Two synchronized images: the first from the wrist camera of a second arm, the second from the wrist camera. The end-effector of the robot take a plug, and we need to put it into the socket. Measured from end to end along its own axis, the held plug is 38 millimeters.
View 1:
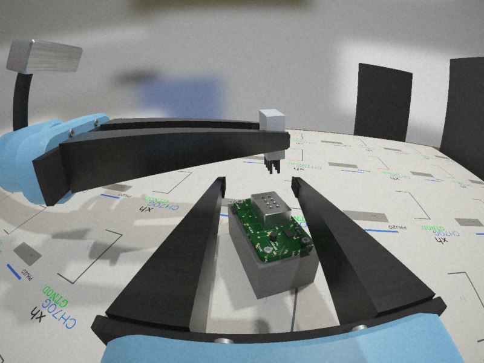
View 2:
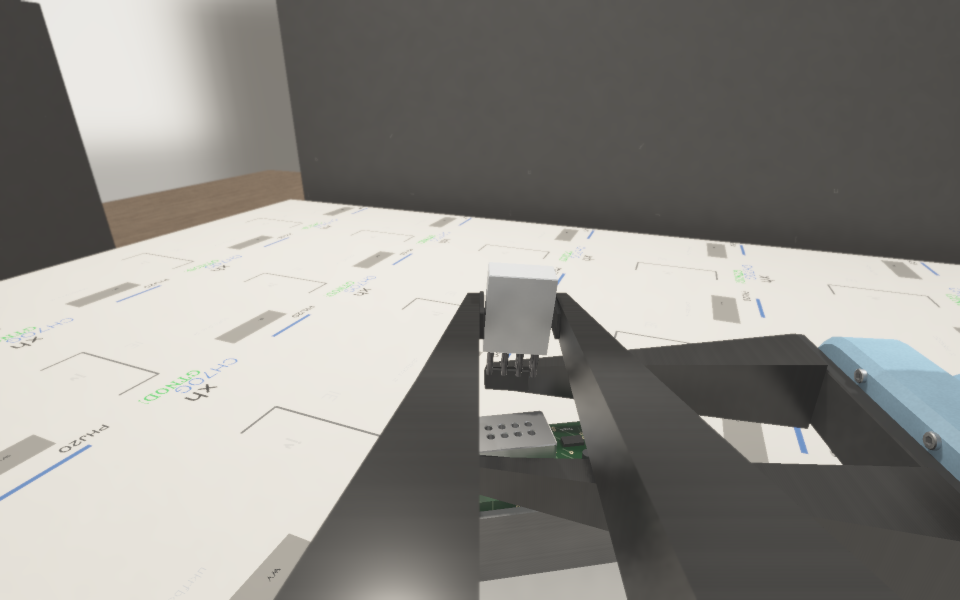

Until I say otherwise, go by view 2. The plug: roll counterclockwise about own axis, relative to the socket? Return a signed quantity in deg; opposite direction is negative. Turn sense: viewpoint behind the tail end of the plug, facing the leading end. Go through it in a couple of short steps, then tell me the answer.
Across its leading end, its midline runs from x=486, y=369 to x=534, y=372
Matched to the socket, that would run from x=487, y=371 to x=533, y=369
So it's rolled about 9° clockwise
=> -9

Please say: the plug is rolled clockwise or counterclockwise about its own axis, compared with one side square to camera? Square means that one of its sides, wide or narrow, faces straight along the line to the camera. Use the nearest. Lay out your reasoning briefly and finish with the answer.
Across its leading end, its midline runs from x=486, y=369 to x=534, y=372
Square to the camera, that would run from x=487, y=367 to x=534, y=373
So it's rolled about 7° counterclockwise
=> counterclockwise

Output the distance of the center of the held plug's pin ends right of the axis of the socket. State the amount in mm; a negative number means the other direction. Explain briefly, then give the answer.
Leading end at x=510, y=370, socket at x=510, y=430
Gap along the axis ≈ 25.6 mm
Pushed straight in, it lands at x=509, y=429
Its miss has a component of 1.0 px left
Scale that way ≈ 2.7 px/mm
Offset = 1.0 / 2.7 = 0.4 mm
=> -0.4

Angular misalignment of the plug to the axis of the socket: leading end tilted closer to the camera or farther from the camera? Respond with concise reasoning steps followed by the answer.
If it were straight, the plug would be seen about 58° from end-on
It's seen about 56° from end-on
Its tail end leans 58 - 56 = 2° closer to the camera, so its leading end points farther from the camera
=> farther

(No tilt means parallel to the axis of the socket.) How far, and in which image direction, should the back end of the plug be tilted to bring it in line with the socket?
4° to the left

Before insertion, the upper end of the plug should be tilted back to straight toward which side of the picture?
Left
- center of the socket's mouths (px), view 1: x=270, y=201
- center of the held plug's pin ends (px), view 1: x=271, y=168
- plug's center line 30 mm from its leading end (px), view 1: x=271, y=125
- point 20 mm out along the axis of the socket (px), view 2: x=511, y=384
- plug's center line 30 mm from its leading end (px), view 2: x=519, y=293
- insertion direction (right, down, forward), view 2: [0.00, 0.91, 0.40]
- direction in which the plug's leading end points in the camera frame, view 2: [-0.07, 0.89, 0.45]
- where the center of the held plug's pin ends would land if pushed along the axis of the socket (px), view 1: x=270, y=201
